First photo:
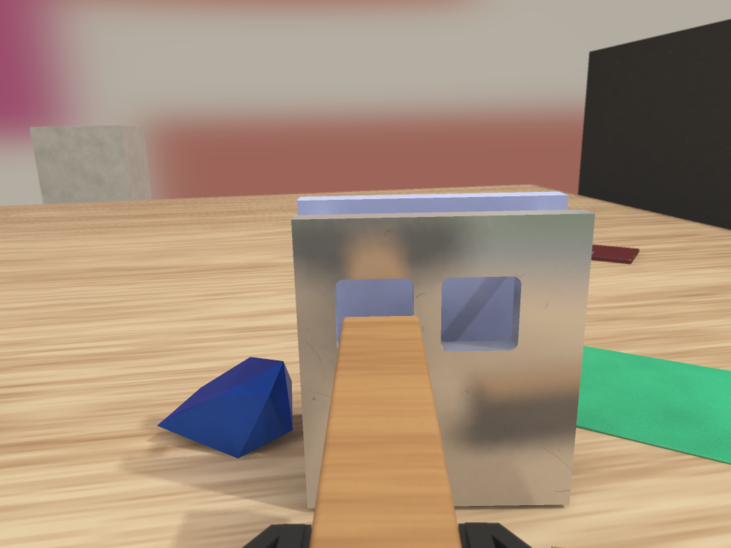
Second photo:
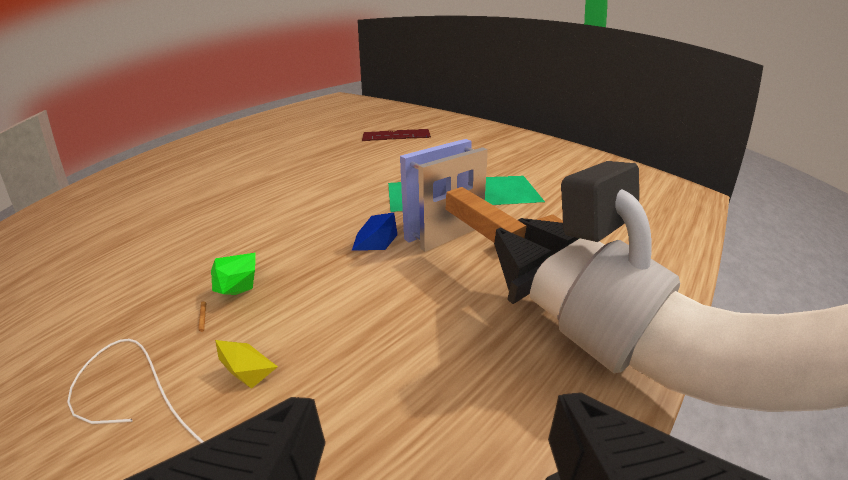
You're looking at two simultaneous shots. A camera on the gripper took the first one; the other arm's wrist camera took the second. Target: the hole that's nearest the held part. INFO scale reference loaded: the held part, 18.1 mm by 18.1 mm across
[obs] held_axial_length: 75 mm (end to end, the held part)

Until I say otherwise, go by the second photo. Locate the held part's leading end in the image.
(454, 198)

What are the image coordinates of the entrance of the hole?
(442, 189)

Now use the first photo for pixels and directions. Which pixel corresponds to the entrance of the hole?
(374, 316)

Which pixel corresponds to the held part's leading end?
(381, 351)

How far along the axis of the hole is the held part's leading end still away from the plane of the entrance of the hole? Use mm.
14.7 mm

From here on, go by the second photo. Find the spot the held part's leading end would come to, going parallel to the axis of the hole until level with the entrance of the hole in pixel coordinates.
(443, 192)

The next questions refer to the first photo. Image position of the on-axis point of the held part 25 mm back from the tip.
(382, 408)

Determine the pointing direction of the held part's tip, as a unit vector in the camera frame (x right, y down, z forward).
[0.02, -0.31, 0.95]

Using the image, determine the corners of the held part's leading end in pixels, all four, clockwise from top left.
(342, 317), (419, 315), (419, 384), (345, 385)

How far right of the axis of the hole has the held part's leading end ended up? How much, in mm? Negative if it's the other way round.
1.3

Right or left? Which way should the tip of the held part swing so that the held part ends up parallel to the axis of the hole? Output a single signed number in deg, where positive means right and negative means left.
-1

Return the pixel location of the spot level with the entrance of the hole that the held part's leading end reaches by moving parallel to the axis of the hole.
(380, 329)

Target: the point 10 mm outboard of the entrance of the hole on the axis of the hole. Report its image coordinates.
(375, 330)

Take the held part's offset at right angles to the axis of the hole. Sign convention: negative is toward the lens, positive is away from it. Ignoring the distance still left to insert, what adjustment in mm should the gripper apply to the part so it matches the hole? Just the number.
-3.6

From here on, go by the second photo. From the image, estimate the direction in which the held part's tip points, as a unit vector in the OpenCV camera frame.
[-0.59, -0.48, 0.66]

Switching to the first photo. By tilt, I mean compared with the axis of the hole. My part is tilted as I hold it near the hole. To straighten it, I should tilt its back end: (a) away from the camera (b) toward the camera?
b
